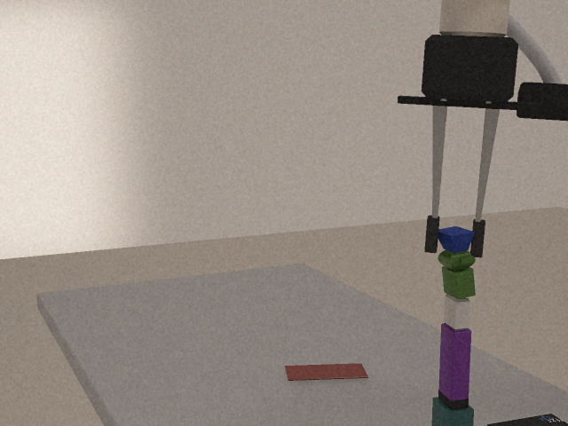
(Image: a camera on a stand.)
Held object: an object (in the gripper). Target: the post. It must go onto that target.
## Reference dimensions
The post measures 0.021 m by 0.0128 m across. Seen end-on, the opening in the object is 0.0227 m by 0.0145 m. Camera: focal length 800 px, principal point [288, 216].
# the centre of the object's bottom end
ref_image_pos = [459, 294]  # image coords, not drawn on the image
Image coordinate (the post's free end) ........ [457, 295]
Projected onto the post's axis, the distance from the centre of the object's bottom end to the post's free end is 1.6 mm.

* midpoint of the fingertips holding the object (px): [453, 253]
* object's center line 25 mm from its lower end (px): [457, 264]
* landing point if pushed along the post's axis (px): [459, 295]
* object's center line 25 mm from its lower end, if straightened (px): [460, 264]
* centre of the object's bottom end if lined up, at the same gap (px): [457, 294]

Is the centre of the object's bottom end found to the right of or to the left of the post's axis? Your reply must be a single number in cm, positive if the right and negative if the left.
0.2

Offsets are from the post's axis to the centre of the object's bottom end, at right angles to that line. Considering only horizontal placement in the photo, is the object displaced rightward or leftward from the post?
It's displaced rightward.

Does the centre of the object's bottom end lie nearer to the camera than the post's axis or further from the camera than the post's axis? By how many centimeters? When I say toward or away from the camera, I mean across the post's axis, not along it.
Can't tell exactly from this view: somewhere between 0.5 cm nearer and 0.9 cm further. I'd look again from closer, or from another side.

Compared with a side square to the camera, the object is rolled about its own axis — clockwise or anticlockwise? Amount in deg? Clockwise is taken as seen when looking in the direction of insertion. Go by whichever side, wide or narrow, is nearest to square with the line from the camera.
26° anticlockwise

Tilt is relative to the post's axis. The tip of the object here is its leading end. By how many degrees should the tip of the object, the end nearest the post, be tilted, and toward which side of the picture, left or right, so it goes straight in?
7° to the left

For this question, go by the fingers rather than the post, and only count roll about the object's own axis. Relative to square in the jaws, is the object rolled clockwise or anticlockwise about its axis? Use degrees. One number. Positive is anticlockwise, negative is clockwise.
30
